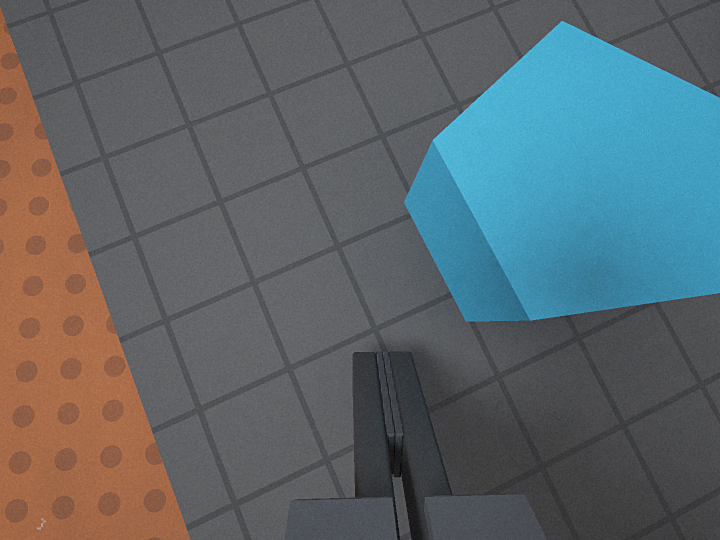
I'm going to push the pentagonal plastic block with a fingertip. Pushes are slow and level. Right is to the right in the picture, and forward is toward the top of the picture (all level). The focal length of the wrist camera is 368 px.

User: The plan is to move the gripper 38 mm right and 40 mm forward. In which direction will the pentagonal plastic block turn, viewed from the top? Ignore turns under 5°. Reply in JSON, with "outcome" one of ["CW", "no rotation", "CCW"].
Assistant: {"outcome": "no rotation"}
